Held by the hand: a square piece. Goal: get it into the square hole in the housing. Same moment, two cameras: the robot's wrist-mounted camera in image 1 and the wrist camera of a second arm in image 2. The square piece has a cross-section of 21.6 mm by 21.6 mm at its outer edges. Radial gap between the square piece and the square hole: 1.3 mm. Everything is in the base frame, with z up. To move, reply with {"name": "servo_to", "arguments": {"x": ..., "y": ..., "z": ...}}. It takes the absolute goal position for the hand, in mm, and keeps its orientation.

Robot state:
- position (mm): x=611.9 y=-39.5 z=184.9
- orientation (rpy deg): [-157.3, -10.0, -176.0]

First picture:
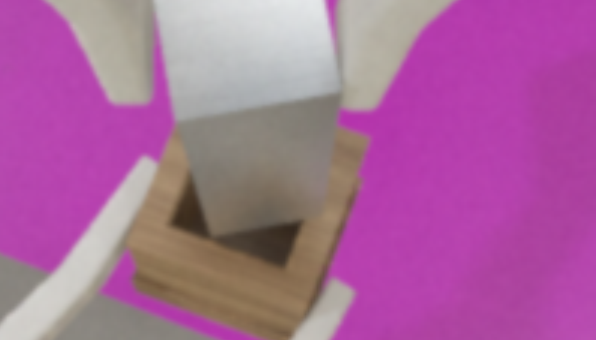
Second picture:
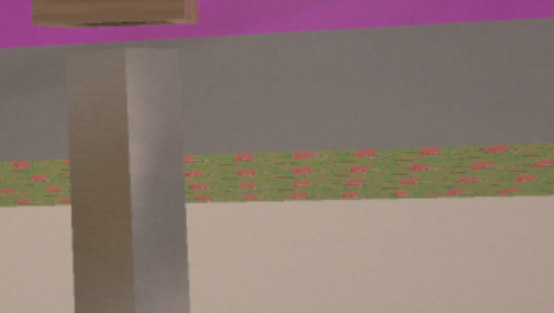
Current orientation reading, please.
[-157.3, -10.0, -176.0]
